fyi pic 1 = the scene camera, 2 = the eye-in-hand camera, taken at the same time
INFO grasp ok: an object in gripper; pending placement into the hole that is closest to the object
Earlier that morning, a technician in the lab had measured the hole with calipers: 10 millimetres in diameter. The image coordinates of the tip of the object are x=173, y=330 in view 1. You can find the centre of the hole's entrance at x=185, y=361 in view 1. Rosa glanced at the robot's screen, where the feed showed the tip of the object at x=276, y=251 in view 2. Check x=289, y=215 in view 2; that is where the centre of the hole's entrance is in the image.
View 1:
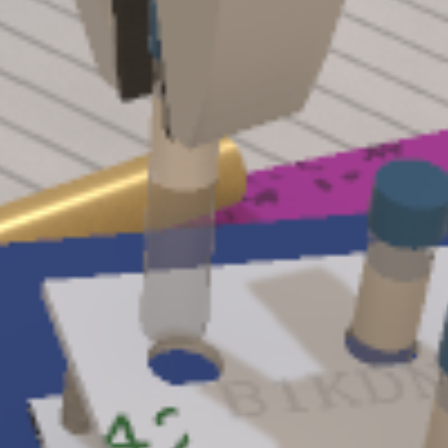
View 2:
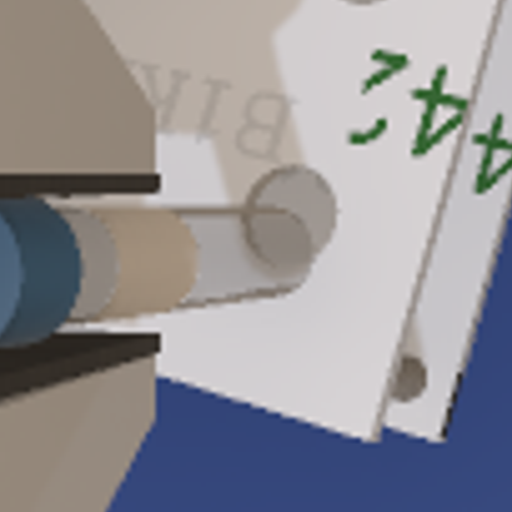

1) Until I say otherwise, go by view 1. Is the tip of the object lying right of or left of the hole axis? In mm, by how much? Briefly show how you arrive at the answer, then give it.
Tip at x=173, y=330, hole at x=185, y=361
Gap along the axis ≈ 2.2 mm
Pushed straight in, it lands at x=171, y=343
Its miss has a component of 16.6 px left
Scale that way ≈ 7.75 px/mm
Offset = 16.6 / 7.75 = 2.1 mm
So: 2.1 mm left
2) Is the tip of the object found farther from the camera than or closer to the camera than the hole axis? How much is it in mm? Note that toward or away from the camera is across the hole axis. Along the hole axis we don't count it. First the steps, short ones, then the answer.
View 1: tip at x=173, y=330, hole at x=185, y=361
View 2: tip at x=276, y=251, hole at x=289, y=215
Let g be the gap along the axis, d the offset away from view 1's camera, and s the offset to the right in view 1
s ≈ -2.1 mm
In view 1 it looks 3.7 mm out along the axis: 0.76 g + 0.65 d = 3.7
In view 2 it looks 3.7 mm across the axis (down is positive): 0.96 d - 0.28 s = 3.7
Solving: g = 2.1 mm, d = 3.2 mm
So: 3.2 mm farther
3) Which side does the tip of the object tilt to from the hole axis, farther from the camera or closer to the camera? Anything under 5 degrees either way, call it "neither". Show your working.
Tip at x=173, y=330
20 mm back along its center line: x=181, y=195
If it were straight, that would be at x=192, y=209
The difference has a component of 13.6 px farther from the camera
At about 4.83 px/mm, that's 13.6 / 4.83 = 2.8 mm
Its tail end leans asin(2.8 / 20) = 8° that way, so its tip points closer to the camera
So: Closer
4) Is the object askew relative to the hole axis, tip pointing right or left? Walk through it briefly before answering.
Tip at x=173, y=330
20 mm back along its center line: x=181, y=195
If it were straight, that would be at x=192, y=209
The difference has a component of 12.9 px left
At about 7.96 px/mm, that's 12.9 / 7.96 = 1.6 mm
Its tail end leans asin(1.6 / 20) = 5° that way, so its tip points right
So: Right
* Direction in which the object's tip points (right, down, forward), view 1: [-0.02, 0.87, 0.50]
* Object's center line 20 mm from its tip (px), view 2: x=170, y=259
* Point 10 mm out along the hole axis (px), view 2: x=244, y=198
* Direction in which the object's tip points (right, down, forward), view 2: [0.29, 0.02, 0.96]
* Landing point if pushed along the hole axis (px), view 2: x=285, y=254
